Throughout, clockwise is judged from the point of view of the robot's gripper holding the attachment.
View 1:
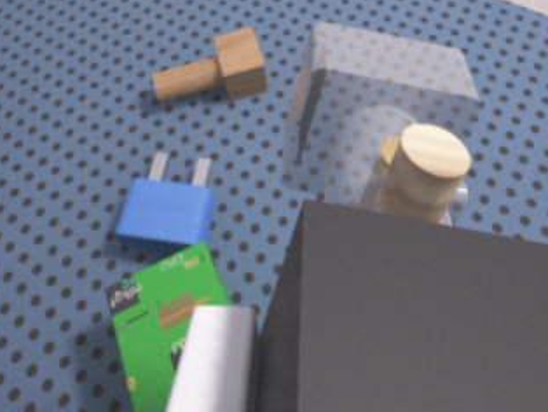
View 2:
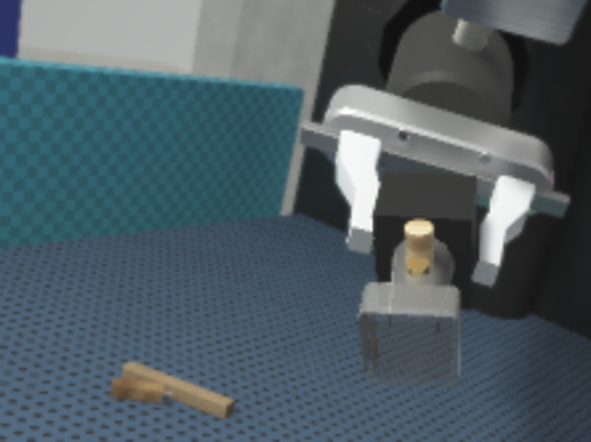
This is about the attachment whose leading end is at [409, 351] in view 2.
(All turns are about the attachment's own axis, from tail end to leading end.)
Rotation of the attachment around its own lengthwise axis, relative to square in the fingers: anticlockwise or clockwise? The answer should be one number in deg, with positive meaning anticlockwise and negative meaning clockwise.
-14.5
